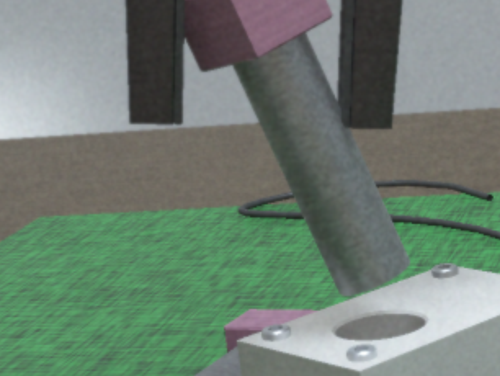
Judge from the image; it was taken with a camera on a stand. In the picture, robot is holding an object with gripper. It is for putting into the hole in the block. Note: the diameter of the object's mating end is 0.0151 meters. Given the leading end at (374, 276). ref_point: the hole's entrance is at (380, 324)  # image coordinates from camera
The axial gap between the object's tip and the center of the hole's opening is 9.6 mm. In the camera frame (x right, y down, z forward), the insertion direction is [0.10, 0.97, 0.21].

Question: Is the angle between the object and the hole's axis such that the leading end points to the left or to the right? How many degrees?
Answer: 17.5° right
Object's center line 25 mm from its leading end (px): (321, 161)
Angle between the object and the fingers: 26.1°
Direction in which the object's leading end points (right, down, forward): [0.39, 0.89, 0.23]
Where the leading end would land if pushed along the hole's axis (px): (380, 324)
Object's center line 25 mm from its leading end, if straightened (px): (360, 151)
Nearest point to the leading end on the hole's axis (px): (374, 277)
